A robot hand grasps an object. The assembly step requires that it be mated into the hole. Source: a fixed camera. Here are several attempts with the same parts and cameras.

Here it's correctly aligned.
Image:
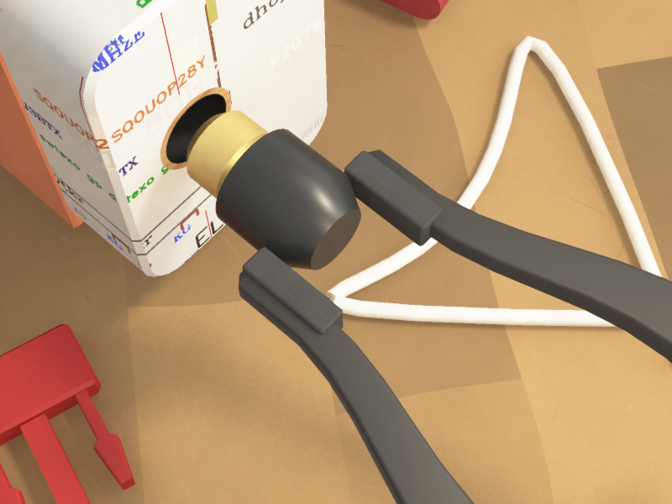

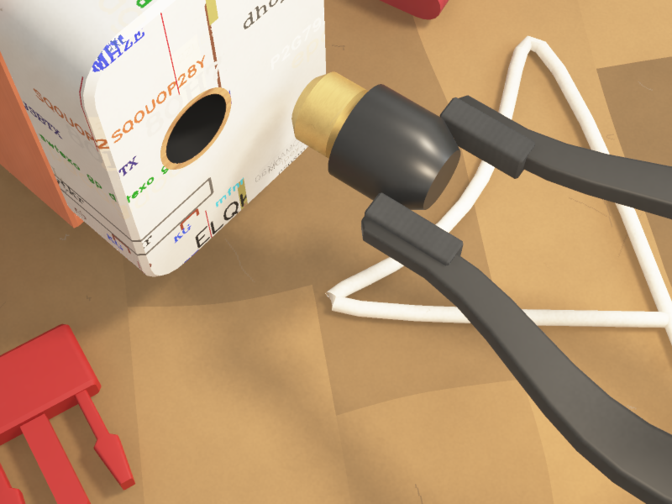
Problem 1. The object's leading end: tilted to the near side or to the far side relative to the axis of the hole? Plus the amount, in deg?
Near side, 4°
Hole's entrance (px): (196, 129)
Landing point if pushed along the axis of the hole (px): (286, 85)
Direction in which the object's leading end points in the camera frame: [-0.82, -0.51, 0.25]
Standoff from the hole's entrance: 6 mm
